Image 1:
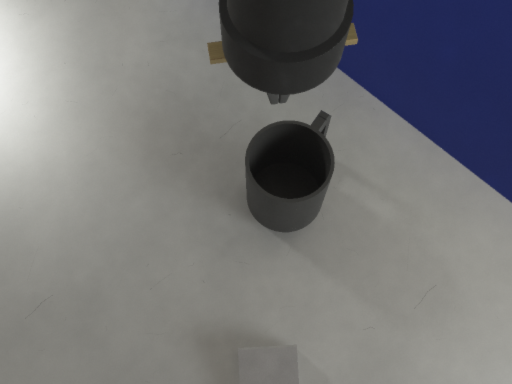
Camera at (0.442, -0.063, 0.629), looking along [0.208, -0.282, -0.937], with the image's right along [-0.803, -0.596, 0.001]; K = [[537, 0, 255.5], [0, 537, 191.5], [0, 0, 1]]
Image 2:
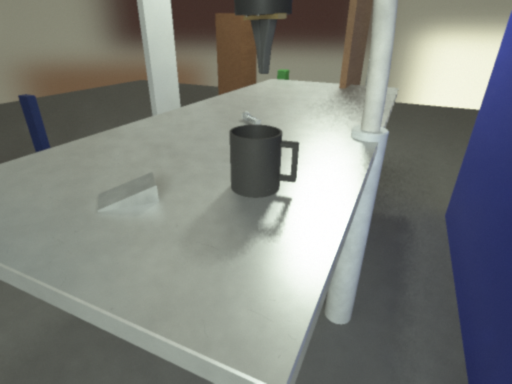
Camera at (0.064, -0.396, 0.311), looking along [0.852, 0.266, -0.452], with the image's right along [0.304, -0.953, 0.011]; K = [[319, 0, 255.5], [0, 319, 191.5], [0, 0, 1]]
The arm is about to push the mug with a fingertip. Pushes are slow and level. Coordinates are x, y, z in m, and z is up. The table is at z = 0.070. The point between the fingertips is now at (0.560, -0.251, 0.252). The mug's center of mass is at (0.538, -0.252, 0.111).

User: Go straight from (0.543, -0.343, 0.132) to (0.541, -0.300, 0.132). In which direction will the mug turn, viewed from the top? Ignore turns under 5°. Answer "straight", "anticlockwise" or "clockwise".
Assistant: straight
